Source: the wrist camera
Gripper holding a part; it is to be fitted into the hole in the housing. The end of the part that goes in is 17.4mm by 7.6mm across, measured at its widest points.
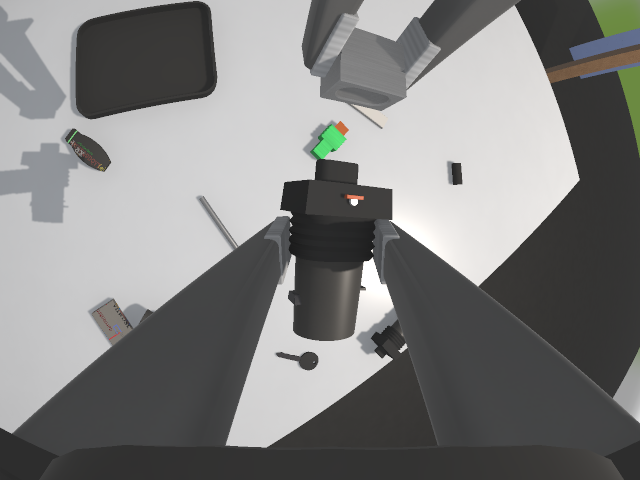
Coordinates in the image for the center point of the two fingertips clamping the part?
(331, 236)
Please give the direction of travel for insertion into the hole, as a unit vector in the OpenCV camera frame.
[0.02, -1.00, 0.00]
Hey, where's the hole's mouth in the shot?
(363, 97)
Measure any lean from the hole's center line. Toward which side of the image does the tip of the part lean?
Right
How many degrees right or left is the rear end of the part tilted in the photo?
4.0° left.
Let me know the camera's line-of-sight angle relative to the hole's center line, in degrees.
65.5°
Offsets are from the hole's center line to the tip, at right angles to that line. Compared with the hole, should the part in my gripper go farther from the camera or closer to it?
It should go closer to the camera.
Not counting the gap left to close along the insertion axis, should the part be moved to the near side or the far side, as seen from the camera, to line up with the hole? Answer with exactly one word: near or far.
near
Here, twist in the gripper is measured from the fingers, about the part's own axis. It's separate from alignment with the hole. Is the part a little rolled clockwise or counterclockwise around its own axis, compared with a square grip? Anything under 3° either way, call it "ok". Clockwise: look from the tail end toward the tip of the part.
Clockwise
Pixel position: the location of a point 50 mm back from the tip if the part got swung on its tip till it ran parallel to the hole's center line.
(335, 292)
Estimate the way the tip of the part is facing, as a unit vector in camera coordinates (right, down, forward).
[0.08, -0.99, -0.12]
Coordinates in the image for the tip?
(337, 162)
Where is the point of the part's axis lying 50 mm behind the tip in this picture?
(327, 289)
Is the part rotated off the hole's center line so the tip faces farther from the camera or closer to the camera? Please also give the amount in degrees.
Closer, 6.3°
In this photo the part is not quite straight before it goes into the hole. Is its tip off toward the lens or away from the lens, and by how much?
Toward the lens, 6.3°
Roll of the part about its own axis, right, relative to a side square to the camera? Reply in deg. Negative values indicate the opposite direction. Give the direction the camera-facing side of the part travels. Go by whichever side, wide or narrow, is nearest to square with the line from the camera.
+25.2
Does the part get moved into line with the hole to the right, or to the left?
right
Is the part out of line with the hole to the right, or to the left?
left
